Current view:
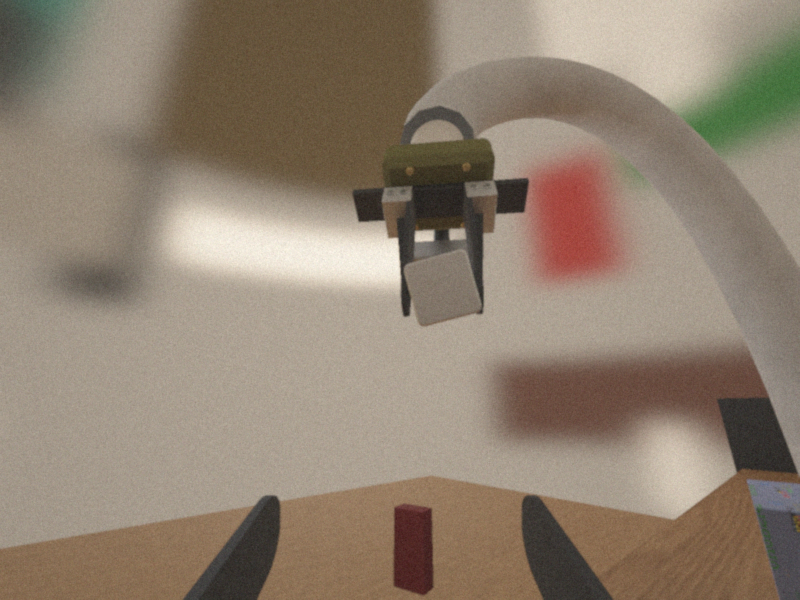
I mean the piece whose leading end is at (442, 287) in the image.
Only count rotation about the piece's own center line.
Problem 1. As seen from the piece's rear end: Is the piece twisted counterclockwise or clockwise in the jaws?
clockwise
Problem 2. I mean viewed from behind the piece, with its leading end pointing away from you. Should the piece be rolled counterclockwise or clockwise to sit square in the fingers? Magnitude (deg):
13 deg counterclockwise
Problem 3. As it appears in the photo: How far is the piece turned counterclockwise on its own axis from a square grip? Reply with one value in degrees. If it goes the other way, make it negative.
13
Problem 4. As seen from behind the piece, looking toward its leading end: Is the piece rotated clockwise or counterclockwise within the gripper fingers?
clockwise
